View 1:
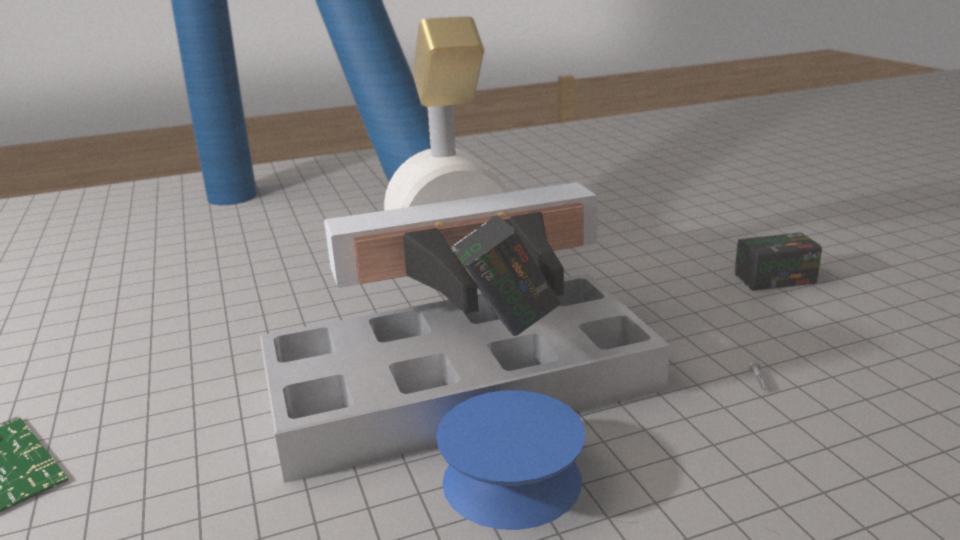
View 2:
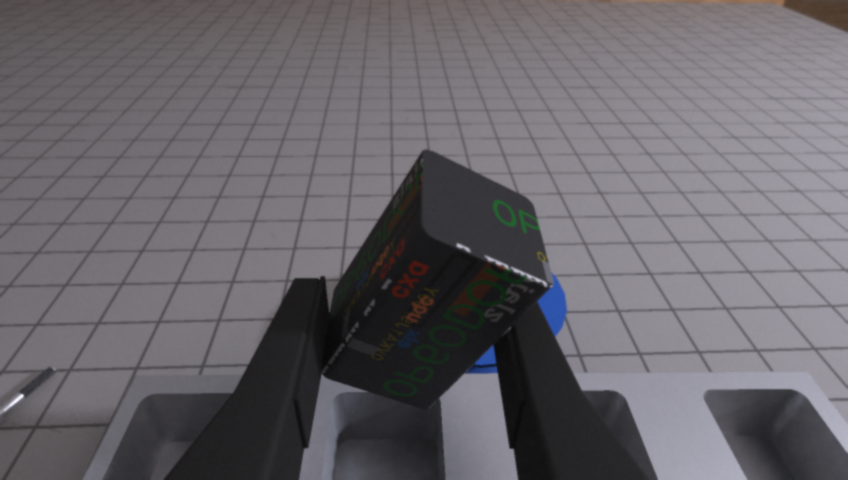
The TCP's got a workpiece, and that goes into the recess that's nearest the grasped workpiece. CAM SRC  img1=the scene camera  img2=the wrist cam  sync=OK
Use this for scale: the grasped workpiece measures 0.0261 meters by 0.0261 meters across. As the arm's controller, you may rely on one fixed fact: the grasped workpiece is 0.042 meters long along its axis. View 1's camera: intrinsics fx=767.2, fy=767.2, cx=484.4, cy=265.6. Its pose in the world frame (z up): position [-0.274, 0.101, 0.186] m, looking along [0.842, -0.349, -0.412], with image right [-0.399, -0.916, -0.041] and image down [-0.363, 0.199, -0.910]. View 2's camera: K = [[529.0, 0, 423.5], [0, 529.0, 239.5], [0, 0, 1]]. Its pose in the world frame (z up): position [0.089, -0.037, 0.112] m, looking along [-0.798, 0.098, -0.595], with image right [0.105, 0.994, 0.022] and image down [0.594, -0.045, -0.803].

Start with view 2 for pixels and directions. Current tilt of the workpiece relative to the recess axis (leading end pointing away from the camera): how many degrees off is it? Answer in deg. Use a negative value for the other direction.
+6
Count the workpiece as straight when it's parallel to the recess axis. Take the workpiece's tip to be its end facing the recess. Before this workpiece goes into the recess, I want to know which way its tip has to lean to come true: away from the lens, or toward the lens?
Toward the lens
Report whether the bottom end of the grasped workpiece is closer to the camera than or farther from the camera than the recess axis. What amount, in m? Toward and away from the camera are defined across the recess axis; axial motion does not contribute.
farther, 0.0071 m
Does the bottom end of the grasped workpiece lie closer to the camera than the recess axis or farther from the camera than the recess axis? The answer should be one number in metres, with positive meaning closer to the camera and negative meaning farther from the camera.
-0.0071
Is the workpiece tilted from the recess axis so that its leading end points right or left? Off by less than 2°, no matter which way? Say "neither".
left
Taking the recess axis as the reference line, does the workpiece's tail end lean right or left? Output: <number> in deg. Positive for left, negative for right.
-27
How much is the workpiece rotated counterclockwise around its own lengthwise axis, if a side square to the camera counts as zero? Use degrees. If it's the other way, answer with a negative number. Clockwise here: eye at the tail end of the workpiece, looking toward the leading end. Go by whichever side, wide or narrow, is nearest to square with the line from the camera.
+26
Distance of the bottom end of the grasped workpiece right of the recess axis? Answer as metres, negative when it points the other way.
-0.0001
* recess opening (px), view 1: (522, 351)
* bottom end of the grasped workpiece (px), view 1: (528, 309)
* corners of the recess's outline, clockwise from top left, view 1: (485, 343), (538, 332), (561, 359), (505, 372)
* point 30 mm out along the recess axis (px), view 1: (521, 295)
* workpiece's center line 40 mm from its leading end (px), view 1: (484, 243)
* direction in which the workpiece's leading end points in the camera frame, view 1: [0.50, 0.75, 0.44]
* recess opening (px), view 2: (385, 439)
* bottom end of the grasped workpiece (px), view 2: (381, 344)
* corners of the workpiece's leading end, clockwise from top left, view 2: (334, 283), (431, 319), (432, 412), (317, 376)
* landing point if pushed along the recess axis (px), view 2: (383, 414)
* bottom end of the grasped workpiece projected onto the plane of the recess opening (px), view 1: (529, 358)
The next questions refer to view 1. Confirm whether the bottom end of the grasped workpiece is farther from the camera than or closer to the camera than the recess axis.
closer
